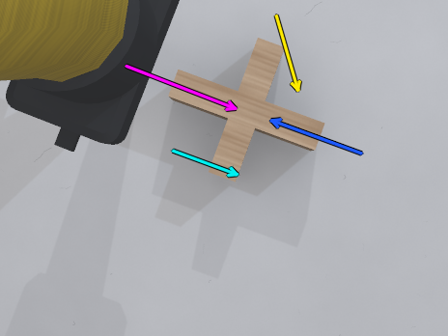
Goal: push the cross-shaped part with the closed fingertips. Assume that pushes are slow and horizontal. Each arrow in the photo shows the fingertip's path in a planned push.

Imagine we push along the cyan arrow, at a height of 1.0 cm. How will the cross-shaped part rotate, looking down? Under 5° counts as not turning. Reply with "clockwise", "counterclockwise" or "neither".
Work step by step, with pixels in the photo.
The push goes from (173, 150) to (236, 174).
In the photo, it goes mostly right.
The center of mass is at (246, 111).
The push's line passes below the center of mass.
Pushing right, below the center of mass, turns it counterclockwise.
Answer: counterclockwise
